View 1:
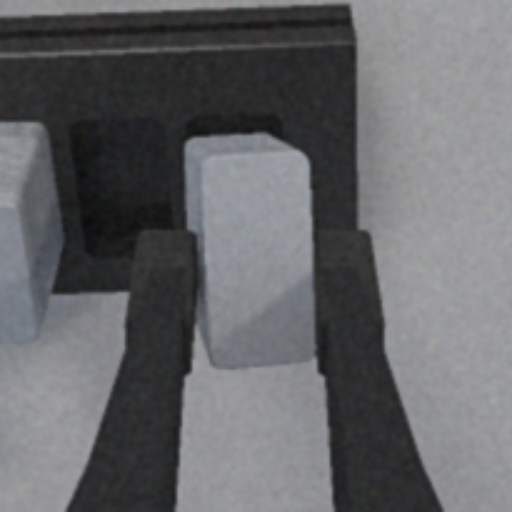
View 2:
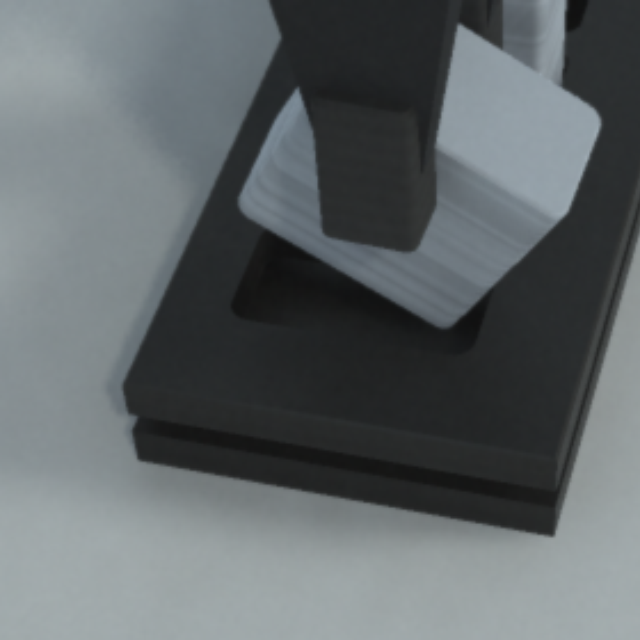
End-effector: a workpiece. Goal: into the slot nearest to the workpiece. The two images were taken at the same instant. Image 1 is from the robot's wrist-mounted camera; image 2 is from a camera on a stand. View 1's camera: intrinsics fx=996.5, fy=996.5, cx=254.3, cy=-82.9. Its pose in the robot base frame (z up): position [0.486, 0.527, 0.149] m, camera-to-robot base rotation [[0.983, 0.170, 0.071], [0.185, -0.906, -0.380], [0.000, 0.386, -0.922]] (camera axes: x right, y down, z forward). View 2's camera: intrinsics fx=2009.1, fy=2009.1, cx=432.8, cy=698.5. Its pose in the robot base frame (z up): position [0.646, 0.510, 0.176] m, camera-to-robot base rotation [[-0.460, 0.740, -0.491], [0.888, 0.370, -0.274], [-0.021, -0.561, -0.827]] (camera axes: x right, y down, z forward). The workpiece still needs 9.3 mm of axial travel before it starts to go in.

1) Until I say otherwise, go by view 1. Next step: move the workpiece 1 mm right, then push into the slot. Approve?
Not yet. Swing the workpiece's tail end 8° left and 30° farther from the camera, pivoting on its leading end. Turn it 2° counterclockwise, as seen from its tail end. Then make that move, and push it straight in.
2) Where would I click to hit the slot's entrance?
[237, 186]
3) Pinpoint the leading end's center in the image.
[232, 222]
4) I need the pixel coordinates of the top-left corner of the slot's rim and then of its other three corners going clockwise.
[184, 116], [281, 112], [286, 252], [195, 255]
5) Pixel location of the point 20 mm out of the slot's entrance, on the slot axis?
[235, 271]
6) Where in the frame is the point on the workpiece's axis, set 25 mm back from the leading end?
[257, 255]
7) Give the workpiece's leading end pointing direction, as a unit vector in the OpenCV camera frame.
[-0.16, 0.12, 0.98]
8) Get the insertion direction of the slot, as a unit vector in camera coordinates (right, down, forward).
[0.00, -0.39, 0.92]
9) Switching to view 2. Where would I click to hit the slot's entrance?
[365, 288]
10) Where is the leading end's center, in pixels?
[364, 223]
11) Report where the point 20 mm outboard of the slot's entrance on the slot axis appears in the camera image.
[356, 149]
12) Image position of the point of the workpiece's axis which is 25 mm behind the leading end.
[460, 108]
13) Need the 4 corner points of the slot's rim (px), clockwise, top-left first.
[265, 222], [502, 260], [470, 358], [225, 316]
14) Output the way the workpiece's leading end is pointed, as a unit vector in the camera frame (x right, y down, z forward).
[-0.41, 0.25, 0.88]
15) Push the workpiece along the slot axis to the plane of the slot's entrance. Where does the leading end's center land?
[368, 285]
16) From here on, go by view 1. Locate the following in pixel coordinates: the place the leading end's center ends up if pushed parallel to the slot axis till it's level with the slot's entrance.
[233, 185]
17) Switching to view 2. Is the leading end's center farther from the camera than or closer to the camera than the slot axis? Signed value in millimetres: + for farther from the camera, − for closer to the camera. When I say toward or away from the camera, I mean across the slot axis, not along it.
0
